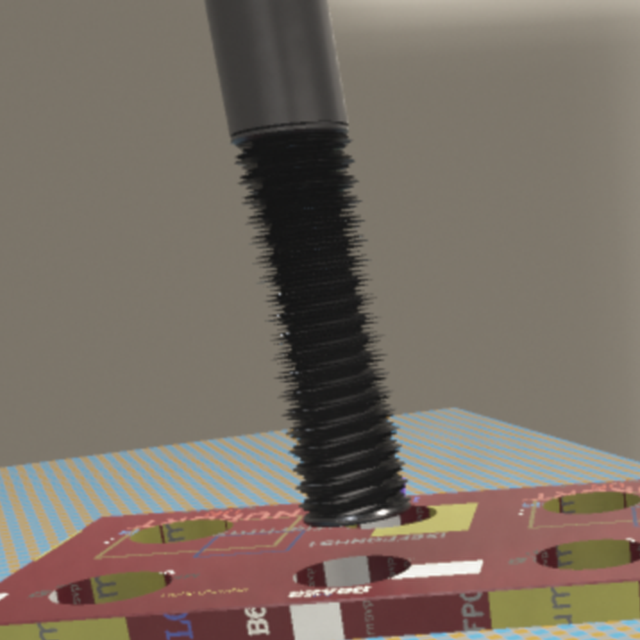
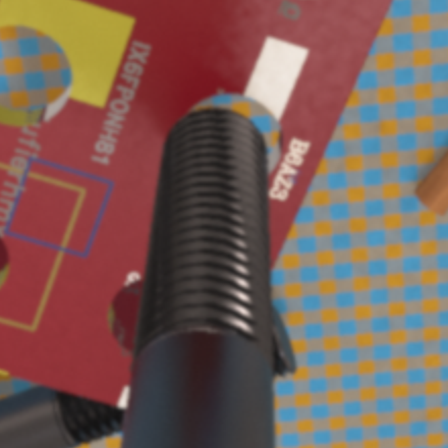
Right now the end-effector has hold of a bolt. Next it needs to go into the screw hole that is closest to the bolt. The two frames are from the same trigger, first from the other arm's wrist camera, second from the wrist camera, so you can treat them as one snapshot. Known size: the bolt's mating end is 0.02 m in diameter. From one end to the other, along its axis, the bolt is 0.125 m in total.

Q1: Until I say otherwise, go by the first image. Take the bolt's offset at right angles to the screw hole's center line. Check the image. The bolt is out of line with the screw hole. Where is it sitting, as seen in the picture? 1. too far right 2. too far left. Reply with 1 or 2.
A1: 1
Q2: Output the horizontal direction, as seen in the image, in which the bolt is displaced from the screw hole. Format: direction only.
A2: right
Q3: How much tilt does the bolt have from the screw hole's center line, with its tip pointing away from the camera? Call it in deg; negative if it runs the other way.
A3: -3.2
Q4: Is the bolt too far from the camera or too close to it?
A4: Too far from the camera, by 4 mm.
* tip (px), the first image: (358, 516)
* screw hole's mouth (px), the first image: (352, 570)
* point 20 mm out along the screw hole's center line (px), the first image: (337, 459)
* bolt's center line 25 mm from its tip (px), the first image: (333, 375)
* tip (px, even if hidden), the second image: (214, 151)
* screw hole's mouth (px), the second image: (229, 143)
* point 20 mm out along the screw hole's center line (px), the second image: (234, 193)
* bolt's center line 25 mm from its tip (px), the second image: (210, 225)
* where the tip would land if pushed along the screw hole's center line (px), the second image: (213, 130)
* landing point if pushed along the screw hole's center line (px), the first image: (364, 564)
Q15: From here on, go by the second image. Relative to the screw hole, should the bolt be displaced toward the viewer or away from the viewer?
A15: Away from the viewer
